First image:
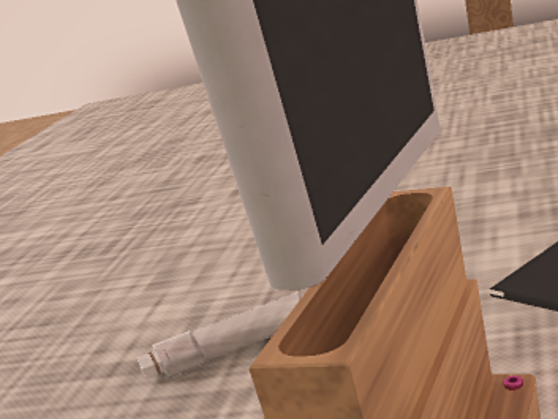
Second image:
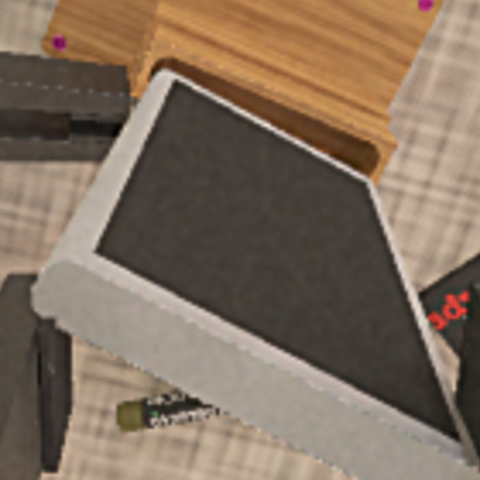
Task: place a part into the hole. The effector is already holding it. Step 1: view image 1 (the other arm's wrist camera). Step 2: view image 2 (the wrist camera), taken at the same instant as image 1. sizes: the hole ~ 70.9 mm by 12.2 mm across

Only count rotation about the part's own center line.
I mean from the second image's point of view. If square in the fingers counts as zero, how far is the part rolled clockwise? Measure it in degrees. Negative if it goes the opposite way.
27
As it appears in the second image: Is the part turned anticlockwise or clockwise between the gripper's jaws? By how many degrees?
clockwise, 27°
